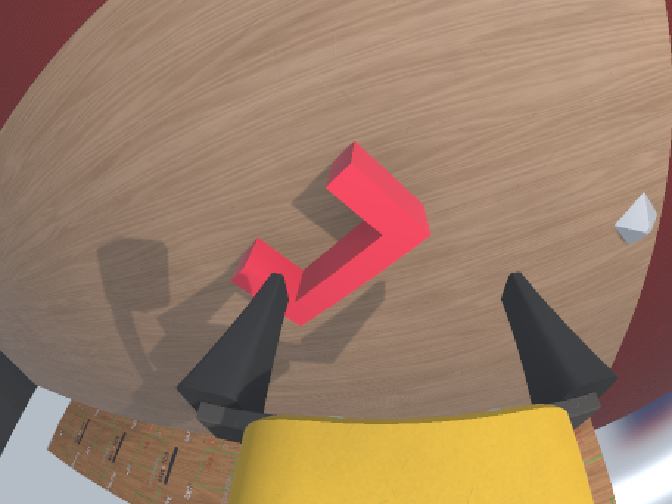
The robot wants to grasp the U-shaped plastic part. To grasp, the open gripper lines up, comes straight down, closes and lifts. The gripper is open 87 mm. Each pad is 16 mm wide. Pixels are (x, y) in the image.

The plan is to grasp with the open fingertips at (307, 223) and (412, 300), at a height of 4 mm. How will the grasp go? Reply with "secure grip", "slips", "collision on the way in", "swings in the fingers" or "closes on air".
secure grip
